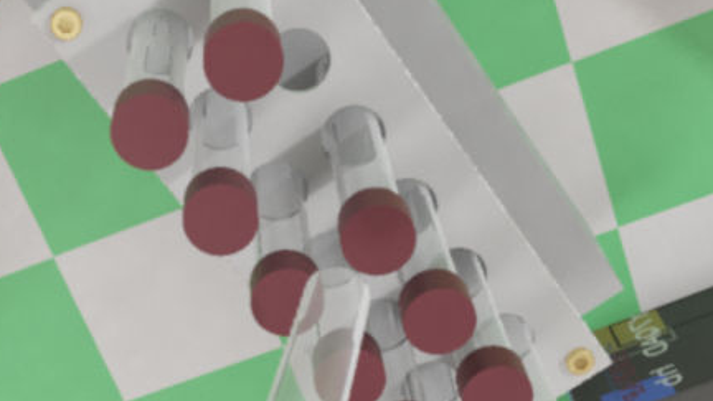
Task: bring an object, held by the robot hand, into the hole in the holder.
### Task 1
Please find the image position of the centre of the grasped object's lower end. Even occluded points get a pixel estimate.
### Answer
x=337, y=295
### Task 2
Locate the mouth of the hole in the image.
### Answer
x=298, y=61
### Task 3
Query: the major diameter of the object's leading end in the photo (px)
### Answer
60
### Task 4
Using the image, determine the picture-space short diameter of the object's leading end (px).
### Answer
55
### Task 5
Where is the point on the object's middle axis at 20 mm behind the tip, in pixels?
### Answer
x=323, y=343
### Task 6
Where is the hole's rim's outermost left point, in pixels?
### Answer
x=265, y=67
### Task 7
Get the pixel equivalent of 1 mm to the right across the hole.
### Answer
5.0
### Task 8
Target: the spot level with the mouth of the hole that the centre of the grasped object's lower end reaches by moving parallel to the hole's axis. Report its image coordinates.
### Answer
x=314, y=151
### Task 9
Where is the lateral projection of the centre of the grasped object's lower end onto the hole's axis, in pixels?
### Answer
x=318, y=187
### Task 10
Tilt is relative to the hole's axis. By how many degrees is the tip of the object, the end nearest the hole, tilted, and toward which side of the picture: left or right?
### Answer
9° to the right
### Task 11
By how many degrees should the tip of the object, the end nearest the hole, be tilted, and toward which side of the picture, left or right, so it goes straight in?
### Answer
9° to the left
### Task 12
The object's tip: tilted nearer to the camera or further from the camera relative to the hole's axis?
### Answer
further
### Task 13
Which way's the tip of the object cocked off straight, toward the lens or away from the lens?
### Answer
Away
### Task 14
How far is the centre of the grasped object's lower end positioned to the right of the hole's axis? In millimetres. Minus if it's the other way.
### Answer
+0.2
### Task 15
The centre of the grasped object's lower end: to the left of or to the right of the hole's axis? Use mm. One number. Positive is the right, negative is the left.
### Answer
+0.2
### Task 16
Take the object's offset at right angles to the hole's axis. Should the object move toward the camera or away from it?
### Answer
toward
